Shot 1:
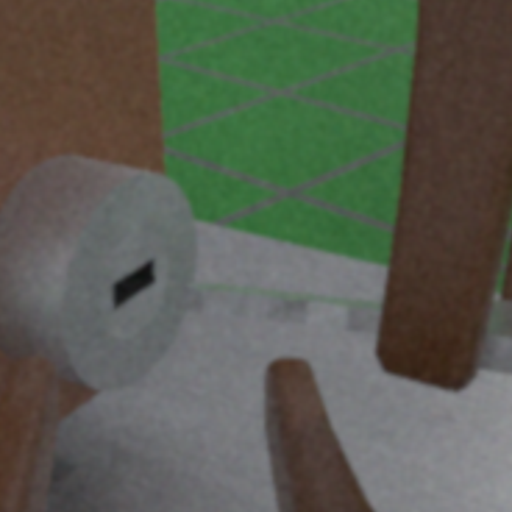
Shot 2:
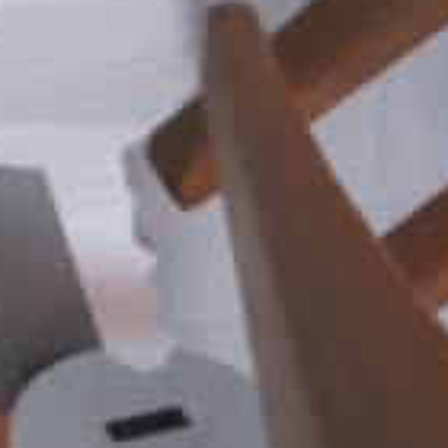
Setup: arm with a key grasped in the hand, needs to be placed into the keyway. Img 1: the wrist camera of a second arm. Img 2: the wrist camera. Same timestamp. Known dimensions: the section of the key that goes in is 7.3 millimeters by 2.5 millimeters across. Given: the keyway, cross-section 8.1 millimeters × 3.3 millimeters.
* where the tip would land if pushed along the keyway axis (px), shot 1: (133, 280)
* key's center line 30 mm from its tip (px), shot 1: (457, 327)
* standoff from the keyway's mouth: 7.5 mm
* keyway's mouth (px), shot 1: (133, 283)
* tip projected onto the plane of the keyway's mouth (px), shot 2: (149, 426)
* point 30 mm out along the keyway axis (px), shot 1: (366, 348)
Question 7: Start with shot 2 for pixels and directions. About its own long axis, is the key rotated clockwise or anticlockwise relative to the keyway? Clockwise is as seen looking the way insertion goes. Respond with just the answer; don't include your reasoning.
clockwise
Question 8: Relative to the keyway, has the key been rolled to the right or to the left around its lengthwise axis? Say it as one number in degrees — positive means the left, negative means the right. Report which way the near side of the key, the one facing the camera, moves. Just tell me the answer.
20
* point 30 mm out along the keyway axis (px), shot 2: (155, 142)
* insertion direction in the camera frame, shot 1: [-0.81, -0.23, 0.54]
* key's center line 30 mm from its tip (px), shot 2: (65, 93)
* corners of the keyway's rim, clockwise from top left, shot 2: (101, 423), (179, 405), (193, 425), (114, 444)
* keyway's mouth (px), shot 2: (147, 424)
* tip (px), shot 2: (151, 359)
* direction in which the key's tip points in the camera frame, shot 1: [-0.94, -0.11, 0.31]
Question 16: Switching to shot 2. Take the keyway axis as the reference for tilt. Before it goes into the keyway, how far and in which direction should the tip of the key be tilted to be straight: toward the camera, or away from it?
7° toward the camera
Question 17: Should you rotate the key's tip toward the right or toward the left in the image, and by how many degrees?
Toward the left, 15°
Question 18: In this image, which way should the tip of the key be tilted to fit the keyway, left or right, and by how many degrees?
Left, 15 degrees
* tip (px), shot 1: (187, 295)
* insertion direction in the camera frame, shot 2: [0.00, 0.94, 0.35]
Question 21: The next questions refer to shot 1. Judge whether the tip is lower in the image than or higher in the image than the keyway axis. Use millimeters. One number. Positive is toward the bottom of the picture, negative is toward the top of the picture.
-0.3
